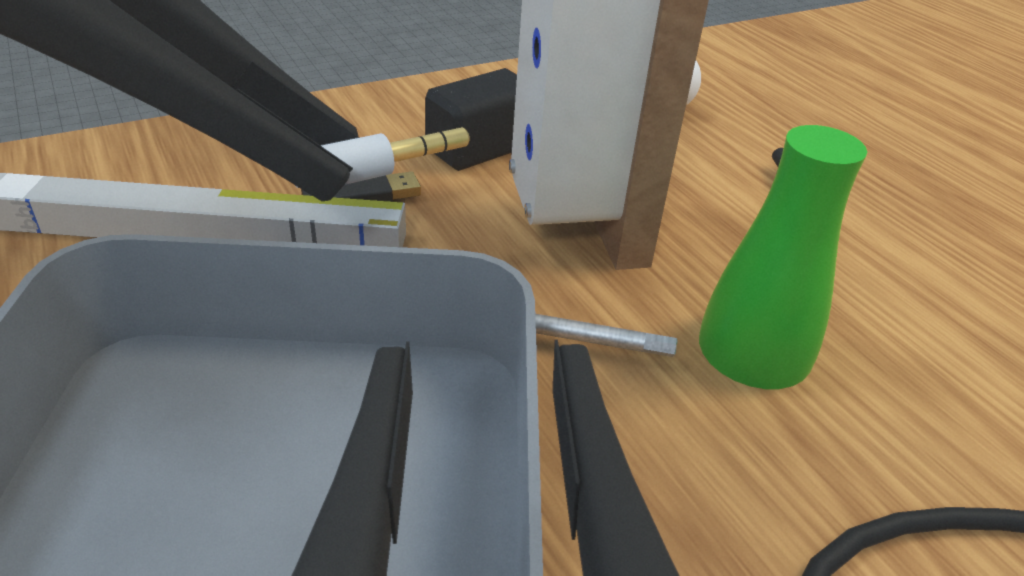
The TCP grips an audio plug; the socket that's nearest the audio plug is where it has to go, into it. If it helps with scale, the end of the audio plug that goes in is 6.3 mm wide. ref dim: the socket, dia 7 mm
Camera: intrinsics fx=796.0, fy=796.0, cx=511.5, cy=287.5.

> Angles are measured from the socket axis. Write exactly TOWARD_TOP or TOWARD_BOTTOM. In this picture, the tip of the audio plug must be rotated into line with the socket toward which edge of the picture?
TOWARD_BOTTOM

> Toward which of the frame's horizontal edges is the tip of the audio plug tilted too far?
Toward the top edge

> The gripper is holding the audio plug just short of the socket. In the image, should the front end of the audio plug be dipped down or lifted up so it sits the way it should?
down

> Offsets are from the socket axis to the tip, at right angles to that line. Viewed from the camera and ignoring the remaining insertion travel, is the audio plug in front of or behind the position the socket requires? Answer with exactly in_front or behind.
behind

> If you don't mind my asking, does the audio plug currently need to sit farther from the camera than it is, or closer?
closer

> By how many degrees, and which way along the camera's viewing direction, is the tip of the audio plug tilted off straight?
20° away from the camera

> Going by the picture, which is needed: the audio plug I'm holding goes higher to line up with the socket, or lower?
lower

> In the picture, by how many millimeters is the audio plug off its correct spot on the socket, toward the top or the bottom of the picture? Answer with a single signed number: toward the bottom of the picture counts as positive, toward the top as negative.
-2.8 mm

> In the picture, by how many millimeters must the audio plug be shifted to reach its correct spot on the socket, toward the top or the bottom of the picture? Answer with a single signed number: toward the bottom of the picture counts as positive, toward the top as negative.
+2.8 mm
